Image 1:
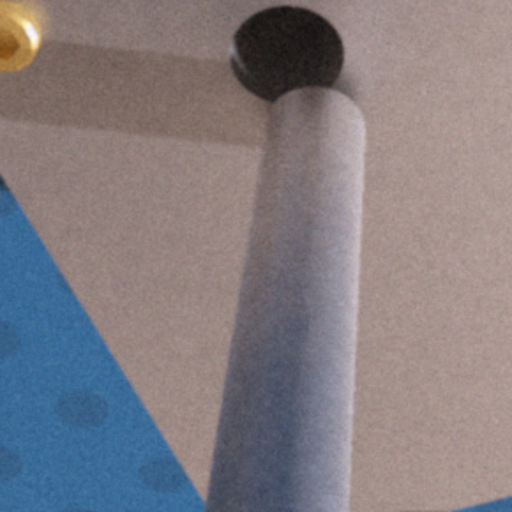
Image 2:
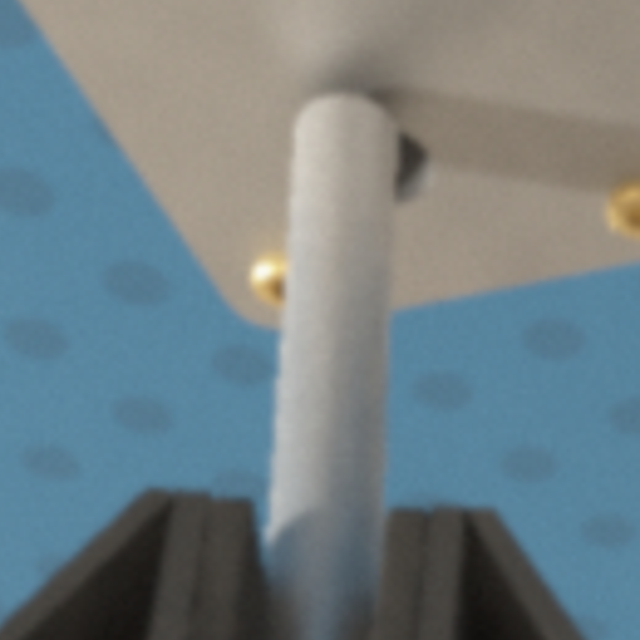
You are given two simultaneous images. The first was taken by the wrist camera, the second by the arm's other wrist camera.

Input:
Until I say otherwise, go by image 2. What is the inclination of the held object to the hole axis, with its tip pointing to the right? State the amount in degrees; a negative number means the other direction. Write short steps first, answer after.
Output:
Tip at (346, 128)
30 mm back along its center line: (328, 489)
If it were straight, that would be at (296, 488)
The difference has a component of 32.4 px to the right
At about 17.16 px/mm, that's 32.4 / 17.16 = 1.9 mm
Its tail end leans asin(1.9 / 30) = 4° that way, so its tip points to the left
Final answer: -4
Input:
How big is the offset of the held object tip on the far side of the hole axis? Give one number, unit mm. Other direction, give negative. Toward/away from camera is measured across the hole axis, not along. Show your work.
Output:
Image 2: tip at (346, 128), hole at (379, 166)
Image 1: tip at (315, 125), hole at (286, 55)
Let g be the gap along the axis, d the offset away from image 2's camera, and s the offset to the right in image 2
s ≈ -2.5 mm
In image 2 it looks -2.1 mm out along the axis: 0.71 g + 0.71 d + 0.01 s = -2.1
In image 1 it looks 4.5 mm out along the axis: 0.52 g - 0.85 d - 0.1 s = 4.5
Solving: g = 1.3 mm, d = -4.2 mm
Final answer: -4.2
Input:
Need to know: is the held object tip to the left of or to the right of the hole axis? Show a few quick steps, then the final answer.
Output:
Tip at (346, 128), hole at (379, 166)
Gap along the axis ≈ 1.3 mm
Pushed straight in, it lands at (348, 114)
Its miss has a component of 37.5 px to the left
Scale that way ≈ 15.01 px/mm
Offset = 37.5 / 15.01 = 2.5 mm
Final answer: left
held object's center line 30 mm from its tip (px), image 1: (279, 486)
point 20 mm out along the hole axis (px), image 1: (282, 254)
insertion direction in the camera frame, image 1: [-0.01, -0.53, 0.85]
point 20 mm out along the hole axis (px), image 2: (350, 392)
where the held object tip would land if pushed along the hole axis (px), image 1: (315, 113)
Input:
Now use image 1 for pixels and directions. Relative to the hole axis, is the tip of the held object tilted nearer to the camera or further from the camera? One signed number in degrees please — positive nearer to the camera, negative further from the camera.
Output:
0
